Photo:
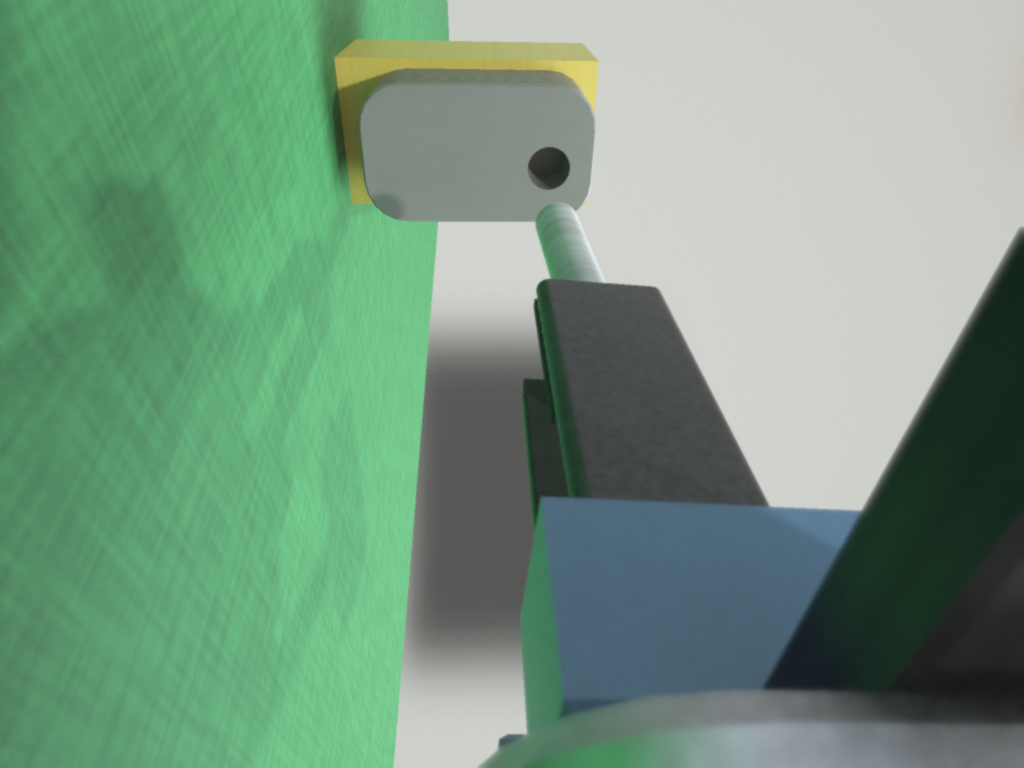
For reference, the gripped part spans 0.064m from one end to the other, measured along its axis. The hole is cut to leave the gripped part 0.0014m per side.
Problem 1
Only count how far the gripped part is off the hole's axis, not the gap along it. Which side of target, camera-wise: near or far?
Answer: Near.

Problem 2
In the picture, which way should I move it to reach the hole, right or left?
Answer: right

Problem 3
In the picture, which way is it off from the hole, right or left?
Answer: left

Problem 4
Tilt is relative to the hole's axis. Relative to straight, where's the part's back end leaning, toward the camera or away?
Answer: It's leaning away from the camera.

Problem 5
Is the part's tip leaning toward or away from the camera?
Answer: It's leaning toward the camera.

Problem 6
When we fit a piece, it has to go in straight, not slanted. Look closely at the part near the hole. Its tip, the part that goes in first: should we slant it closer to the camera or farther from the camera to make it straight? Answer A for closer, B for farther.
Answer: B

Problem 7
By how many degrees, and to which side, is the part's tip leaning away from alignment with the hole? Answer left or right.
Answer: 2.3 degrees, left

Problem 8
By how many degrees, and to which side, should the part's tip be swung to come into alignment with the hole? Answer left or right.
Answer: 2.3 degrees, right
